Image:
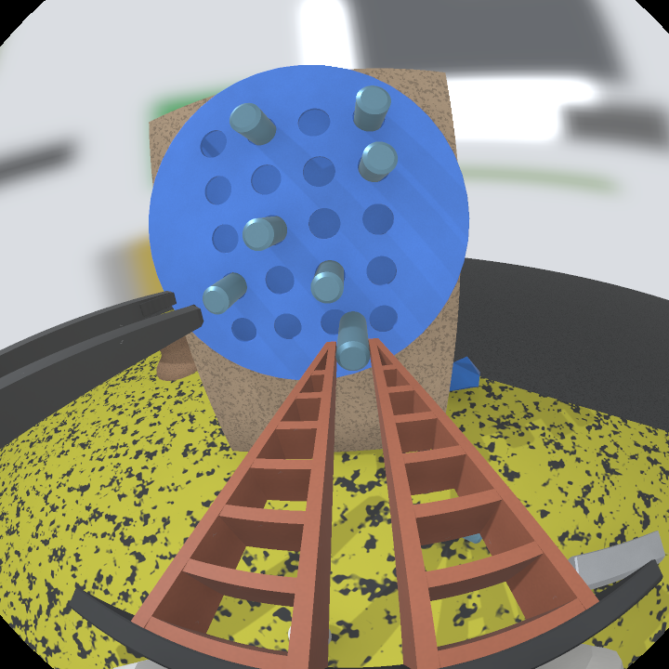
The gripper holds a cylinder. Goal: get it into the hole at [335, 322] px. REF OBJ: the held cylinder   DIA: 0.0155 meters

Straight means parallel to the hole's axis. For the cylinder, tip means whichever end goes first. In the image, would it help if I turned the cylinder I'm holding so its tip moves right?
No

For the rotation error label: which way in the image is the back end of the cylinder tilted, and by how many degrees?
Left, 2°

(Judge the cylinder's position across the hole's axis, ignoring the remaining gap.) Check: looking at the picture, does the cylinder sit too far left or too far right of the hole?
Too far right

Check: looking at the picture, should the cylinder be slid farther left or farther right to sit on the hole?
Farther left

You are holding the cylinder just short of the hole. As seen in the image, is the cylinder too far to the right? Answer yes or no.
Yes

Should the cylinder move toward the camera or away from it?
away

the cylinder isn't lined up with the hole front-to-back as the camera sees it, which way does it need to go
back, away from the camera

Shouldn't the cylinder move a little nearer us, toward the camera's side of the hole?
No
